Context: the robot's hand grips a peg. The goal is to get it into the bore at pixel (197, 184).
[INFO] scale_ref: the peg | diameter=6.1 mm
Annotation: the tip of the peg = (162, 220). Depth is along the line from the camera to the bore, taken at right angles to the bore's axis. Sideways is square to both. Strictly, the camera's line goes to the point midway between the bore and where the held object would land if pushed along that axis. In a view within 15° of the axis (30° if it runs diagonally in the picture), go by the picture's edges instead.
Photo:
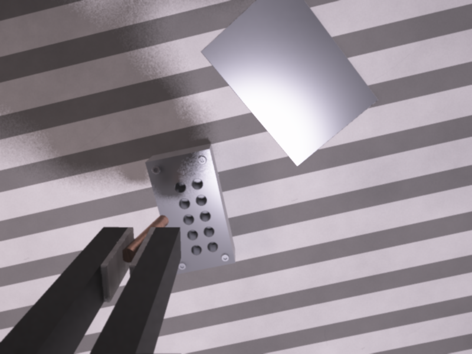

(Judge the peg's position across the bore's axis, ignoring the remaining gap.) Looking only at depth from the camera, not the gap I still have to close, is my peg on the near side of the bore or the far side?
It's on the far side.

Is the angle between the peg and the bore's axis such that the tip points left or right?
right

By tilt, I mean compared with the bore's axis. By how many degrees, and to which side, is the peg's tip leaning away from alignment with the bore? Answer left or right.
9 degrees, right

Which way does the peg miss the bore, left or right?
left

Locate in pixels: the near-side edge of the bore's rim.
(199, 179)

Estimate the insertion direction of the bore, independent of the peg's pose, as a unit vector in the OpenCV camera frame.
[-0.01, -0.25, 0.97]

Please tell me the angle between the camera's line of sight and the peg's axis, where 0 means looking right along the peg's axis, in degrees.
28°

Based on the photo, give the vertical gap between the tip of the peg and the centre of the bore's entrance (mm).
35.6 mm

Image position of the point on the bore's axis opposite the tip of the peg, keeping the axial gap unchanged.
(191, 203)

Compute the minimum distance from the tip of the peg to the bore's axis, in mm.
17.5 mm
